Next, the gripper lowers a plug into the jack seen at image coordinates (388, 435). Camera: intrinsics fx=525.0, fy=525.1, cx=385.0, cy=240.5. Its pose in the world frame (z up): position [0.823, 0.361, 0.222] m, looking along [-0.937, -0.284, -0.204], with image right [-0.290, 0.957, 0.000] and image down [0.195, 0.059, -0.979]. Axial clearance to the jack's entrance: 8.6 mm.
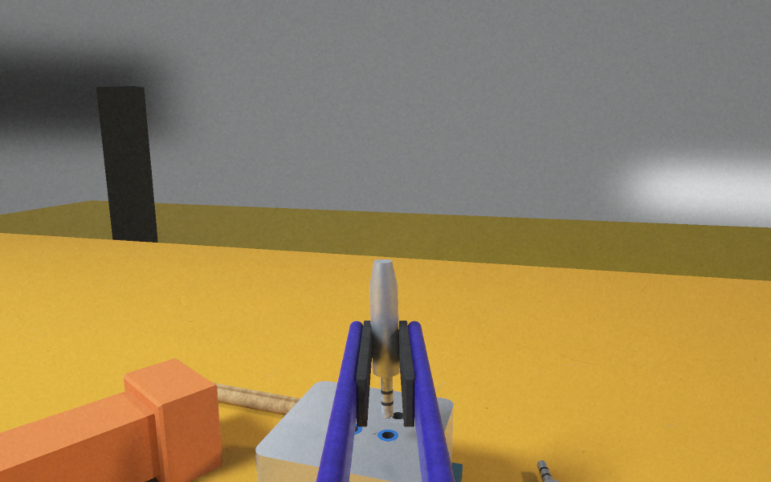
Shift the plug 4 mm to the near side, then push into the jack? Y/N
No. That move goes the wrong way. Shift the plug 4 mm to the far side. Then guide it straight in.
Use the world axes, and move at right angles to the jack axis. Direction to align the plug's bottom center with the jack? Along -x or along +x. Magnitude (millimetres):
4 mm -x
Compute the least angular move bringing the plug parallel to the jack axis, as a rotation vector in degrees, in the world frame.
[-2, 1, 0]
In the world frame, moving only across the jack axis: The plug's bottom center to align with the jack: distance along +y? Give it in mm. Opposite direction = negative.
-1
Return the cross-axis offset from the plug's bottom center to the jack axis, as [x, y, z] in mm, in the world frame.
[-4.0, -1.1, 0.0]
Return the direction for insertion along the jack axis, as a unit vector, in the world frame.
[0.00, 0.00, -1.00]
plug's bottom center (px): (387, 416)
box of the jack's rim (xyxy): [381, 431, 394, 438]
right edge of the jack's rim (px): (394, 435)
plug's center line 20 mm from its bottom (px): (385, 351)
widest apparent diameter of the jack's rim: 13 px
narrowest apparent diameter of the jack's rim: 7 px
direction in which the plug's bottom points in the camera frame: [0.03, 0.98, 0.17]
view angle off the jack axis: 58 deg
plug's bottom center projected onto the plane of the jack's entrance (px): (387, 443)
